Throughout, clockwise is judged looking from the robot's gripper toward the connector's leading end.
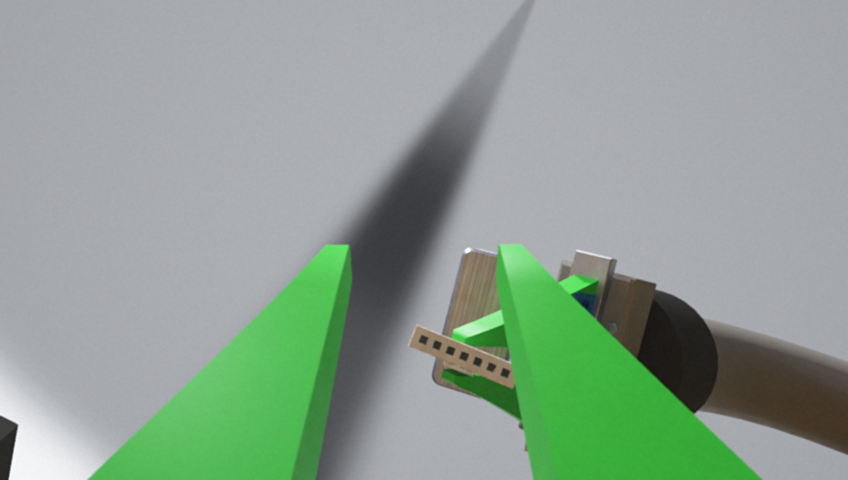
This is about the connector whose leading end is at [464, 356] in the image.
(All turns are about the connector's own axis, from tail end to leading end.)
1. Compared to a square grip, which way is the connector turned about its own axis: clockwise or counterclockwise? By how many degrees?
7° counterclockwise
